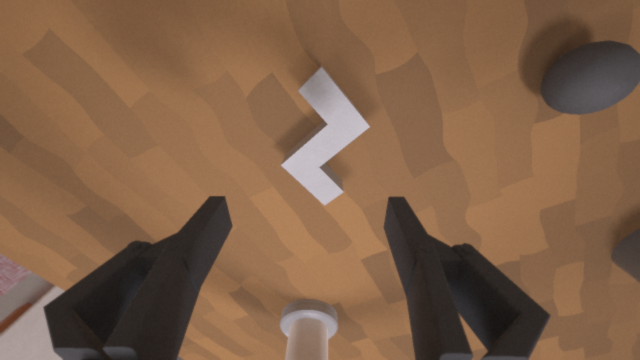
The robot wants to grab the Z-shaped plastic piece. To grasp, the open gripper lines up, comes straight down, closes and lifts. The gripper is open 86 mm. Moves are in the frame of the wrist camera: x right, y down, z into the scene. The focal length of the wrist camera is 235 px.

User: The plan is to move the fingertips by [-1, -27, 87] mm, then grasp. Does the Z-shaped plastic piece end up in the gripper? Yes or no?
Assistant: No

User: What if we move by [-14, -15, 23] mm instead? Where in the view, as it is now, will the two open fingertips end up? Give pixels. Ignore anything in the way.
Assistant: [220, 184] and [353, 185]

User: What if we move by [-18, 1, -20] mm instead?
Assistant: [173, 219] and [357, 220]

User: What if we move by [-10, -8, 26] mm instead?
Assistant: [229, 194] and [359, 194]

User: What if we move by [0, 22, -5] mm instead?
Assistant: [225, 255] and [388, 257]

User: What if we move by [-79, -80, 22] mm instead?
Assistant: [120, 83] and [252, 82]

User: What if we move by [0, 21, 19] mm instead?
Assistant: [240, 241] and [377, 242]

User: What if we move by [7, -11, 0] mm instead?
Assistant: [242, 193] and [399, 193]

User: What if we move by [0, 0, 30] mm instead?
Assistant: [246, 206] and [373, 206]
